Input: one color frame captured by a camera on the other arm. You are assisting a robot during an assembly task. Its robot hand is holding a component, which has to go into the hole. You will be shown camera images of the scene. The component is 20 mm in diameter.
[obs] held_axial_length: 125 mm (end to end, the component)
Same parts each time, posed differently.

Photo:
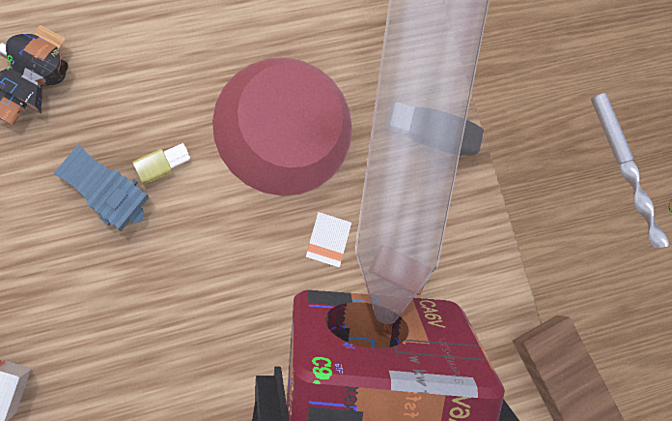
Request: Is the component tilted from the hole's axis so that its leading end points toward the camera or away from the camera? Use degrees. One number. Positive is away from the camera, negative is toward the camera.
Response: 1
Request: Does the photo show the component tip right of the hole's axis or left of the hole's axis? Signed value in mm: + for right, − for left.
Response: 5
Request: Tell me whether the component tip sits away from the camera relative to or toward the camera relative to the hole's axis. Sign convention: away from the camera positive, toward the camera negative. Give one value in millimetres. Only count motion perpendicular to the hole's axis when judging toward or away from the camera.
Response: 3
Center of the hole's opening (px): (366, 323)
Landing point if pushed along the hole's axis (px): (385, 321)

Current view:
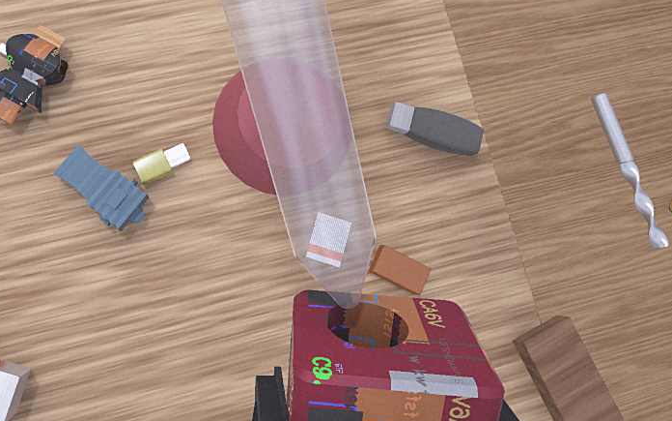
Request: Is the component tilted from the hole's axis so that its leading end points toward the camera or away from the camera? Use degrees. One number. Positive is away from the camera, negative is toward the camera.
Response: 10
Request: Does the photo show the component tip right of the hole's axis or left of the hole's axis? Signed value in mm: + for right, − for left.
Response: -5
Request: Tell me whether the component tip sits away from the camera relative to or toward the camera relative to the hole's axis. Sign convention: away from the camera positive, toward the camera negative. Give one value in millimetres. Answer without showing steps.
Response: -2
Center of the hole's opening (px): (366, 323)
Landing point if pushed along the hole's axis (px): (346, 323)

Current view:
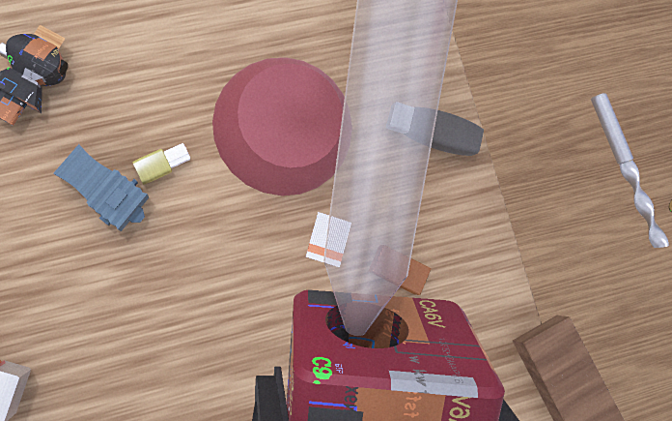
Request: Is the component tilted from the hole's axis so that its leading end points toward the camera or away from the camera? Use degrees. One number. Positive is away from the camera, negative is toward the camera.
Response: -1
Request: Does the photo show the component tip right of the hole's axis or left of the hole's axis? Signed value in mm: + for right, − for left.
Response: -3
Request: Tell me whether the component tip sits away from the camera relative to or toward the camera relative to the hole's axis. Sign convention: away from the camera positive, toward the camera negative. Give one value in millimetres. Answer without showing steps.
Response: -4
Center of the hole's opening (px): (366, 323)
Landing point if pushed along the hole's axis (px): (355, 331)

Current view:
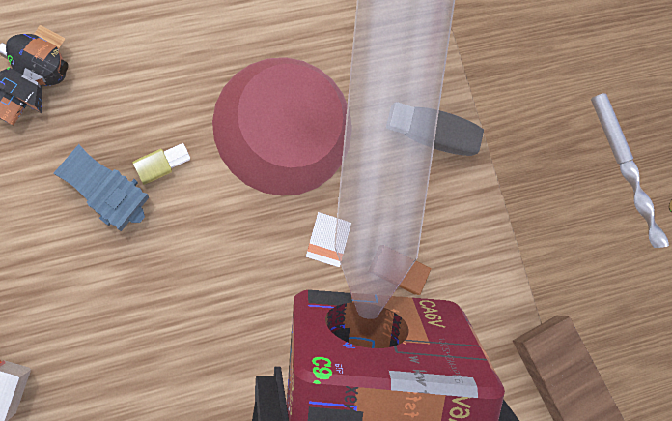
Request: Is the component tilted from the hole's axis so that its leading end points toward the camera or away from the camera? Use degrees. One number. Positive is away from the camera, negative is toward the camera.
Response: 0
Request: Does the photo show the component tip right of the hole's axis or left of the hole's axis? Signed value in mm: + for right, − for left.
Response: 0
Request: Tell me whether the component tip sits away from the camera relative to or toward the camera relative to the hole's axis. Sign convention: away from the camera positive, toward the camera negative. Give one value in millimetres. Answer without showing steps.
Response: 0
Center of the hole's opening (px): (366, 323)
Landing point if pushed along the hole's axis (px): (366, 323)

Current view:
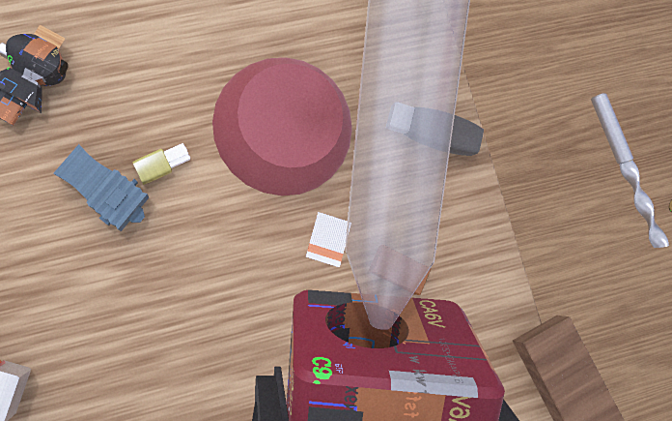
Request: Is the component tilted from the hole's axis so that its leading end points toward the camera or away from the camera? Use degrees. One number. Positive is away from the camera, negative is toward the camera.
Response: -4
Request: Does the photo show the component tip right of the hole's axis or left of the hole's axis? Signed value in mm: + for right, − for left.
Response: 3
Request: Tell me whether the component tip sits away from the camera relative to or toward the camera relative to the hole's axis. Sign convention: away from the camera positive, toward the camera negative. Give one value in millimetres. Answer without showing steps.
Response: -9
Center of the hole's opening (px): (366, 323)
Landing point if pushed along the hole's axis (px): (378, 345)

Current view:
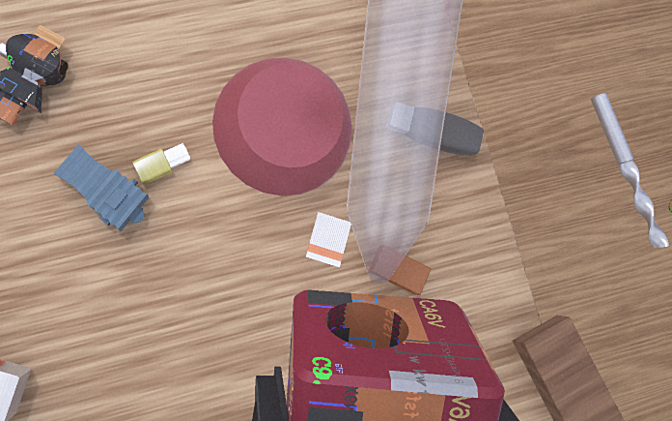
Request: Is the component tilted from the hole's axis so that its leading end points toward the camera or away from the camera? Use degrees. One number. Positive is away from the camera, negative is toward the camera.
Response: 0
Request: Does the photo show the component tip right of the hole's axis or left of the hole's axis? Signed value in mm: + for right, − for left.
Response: 2
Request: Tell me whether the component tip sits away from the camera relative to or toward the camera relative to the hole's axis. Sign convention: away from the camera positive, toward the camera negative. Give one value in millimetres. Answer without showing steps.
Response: 6
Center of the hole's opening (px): (366, 323)
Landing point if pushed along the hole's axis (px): (374, 313)

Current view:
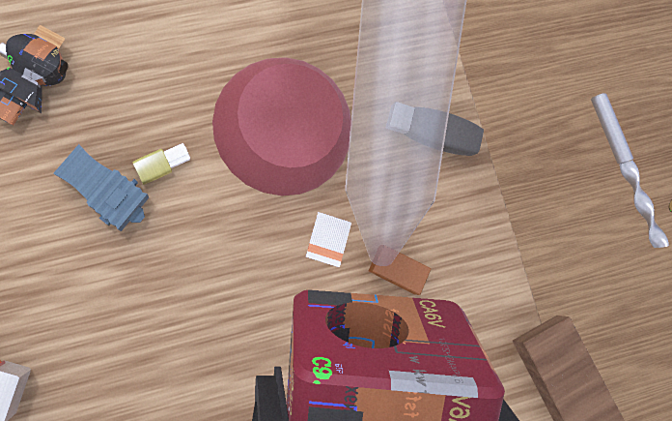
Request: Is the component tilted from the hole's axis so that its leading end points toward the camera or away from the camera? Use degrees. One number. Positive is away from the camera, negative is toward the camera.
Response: 5
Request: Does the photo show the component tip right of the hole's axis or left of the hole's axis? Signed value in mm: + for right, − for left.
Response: 2
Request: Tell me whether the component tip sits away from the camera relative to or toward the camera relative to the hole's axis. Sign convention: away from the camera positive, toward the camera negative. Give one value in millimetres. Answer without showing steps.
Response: -3
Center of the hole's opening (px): (366, 323)
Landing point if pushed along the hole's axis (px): (372, 330)

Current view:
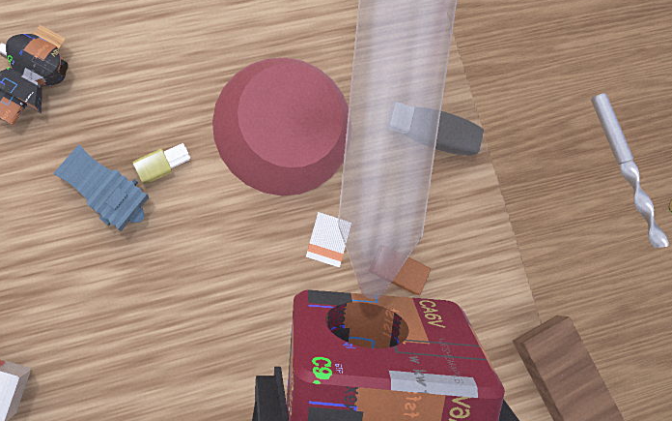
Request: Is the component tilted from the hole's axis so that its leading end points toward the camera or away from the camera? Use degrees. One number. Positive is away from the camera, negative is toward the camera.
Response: 0
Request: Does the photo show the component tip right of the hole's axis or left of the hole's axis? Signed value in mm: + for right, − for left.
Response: 0
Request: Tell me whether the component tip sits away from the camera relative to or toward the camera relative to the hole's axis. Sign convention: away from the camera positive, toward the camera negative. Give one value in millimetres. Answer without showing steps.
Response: 0
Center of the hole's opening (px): (366, 323)
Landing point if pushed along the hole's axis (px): (368, 323)
